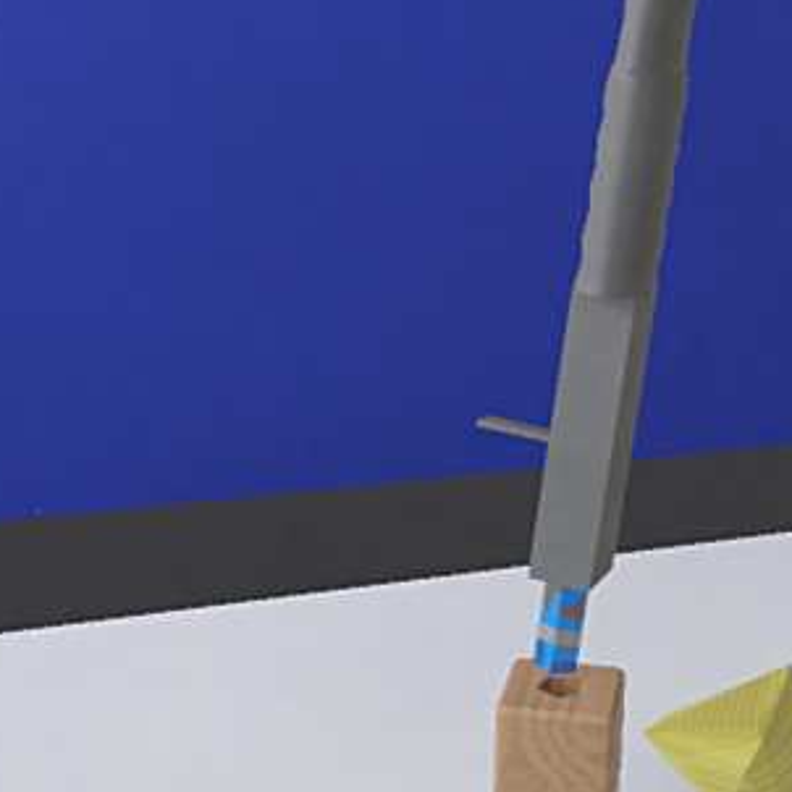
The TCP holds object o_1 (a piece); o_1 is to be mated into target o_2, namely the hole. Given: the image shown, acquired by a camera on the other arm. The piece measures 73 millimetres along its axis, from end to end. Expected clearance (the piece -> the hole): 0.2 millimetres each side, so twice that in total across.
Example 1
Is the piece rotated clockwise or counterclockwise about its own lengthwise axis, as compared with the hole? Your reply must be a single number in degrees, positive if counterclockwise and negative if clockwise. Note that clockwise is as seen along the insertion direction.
-9
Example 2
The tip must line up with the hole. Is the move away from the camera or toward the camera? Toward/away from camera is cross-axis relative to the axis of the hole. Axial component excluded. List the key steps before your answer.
Tip at (556, 666), hole at (562, 686)
Gap along the axis ≈ 3.5 mm
Pushed straight in, it lands at (554, 710)
Its miss has a component of 24.4 px toward the camera
Scale that way ≈ 6.15 px/mm
Offset = 24.4 / 6.15 = 4.0 mm
Answer: Away
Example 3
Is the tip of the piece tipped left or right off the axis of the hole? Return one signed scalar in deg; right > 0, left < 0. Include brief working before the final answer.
Tip at (556, 666)
30 mm back along its center line: (618, 270)
If it were straight, that would be at (570, 273)
The difference has a component of 48.9 px right
At about 13.94 px/mm, that's 48.9 / 13.94 = 3.5 mm
Its tail end leans asin(3.5 / 30) = 7° that way, so its tip points left
Answer: -7
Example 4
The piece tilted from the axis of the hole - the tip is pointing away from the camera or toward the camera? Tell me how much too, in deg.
Toward, 5°
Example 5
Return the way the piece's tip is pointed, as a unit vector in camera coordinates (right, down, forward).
[-0.15, 0.98, 0.10]
